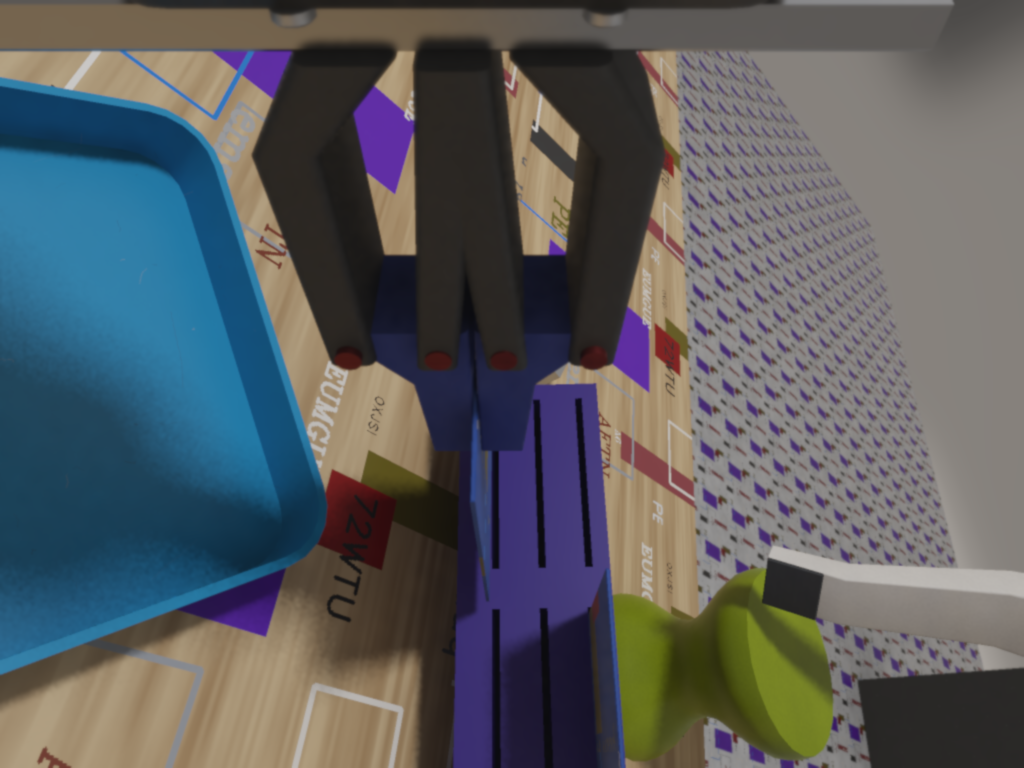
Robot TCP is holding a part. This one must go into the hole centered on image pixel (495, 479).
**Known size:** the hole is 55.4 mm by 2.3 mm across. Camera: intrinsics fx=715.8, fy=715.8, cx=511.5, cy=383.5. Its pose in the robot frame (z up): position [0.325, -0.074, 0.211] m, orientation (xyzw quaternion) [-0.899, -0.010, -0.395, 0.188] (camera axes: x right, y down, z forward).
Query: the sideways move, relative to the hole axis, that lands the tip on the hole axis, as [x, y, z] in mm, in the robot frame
[2.9, 11.2, 1.1]

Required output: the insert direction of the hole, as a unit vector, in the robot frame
[0.72, -0.12, -0.68]

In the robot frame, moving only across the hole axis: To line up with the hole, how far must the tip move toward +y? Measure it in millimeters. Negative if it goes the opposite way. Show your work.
Move to the right ≈ 3.3 mm, along [0.69, 0.04, 0.73]
Move away from the viewer ≈ 11.1 mm, along [0.06, 0.99, -0.12]
y: 3.3 × 0.04 + 11.1 × 0.99 = 11.1 mm
=> 11.1

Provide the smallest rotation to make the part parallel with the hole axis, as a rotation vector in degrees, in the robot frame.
[0, -2, 1]

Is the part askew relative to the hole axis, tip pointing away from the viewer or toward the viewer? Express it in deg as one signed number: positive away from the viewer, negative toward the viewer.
0

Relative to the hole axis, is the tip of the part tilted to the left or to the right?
left

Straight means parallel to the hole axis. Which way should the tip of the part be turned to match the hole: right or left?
Right

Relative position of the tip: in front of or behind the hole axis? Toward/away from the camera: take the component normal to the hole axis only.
in front

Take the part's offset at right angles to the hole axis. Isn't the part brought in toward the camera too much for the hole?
Yes

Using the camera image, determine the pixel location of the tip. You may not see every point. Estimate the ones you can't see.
(489, 508)

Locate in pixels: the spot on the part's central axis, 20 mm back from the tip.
(487, 485)

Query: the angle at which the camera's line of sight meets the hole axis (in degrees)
20°

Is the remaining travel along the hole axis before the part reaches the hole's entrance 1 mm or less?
no

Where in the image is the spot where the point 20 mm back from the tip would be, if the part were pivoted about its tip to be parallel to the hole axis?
(484, 486)

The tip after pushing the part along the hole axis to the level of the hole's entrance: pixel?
(490, 515)

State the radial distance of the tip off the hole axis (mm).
11.6 mm
